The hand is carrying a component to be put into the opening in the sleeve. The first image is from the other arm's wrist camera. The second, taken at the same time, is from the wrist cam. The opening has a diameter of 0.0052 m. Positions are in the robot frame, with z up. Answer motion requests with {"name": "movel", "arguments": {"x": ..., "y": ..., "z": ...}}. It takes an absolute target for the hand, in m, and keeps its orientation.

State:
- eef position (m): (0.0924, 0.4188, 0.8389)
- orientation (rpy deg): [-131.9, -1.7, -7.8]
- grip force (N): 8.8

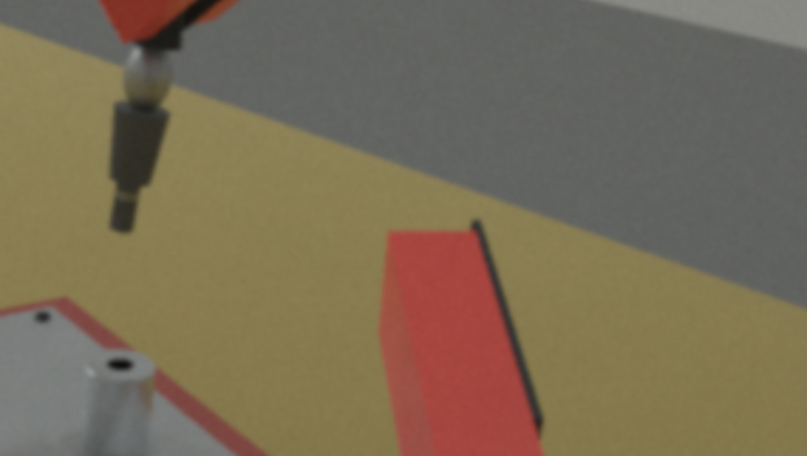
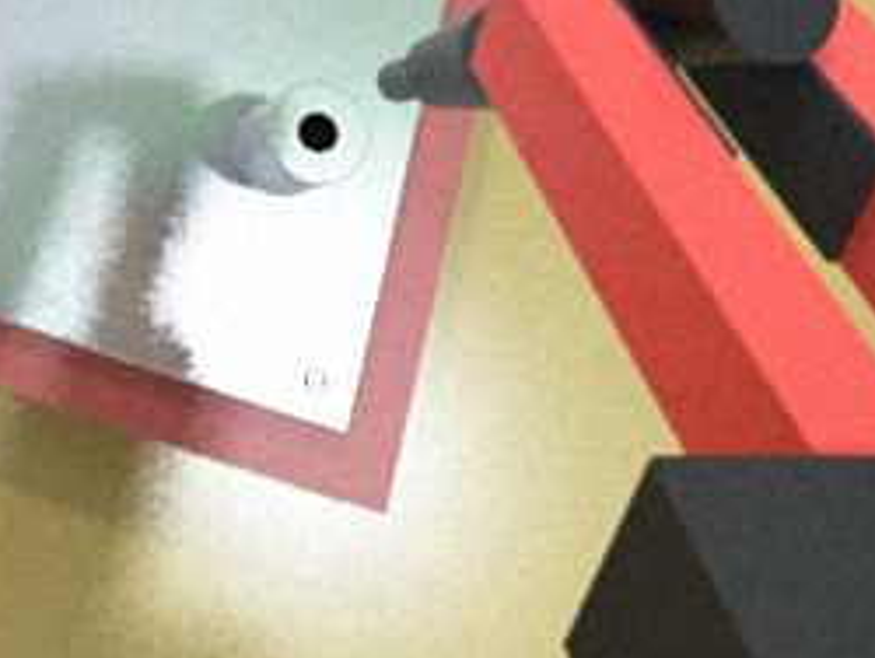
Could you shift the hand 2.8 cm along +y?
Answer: {"name": "movel", "arguments": {"x": 0.0924, "y": 0.4468, "z": 0.8389}}

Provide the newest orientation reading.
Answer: [-131.9, -1.7, -7.8]

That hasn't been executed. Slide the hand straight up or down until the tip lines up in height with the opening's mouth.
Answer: {"name": "movel", "arguments": {"x": 0.0924, "y": 0.4188, "z": 0.8109}}
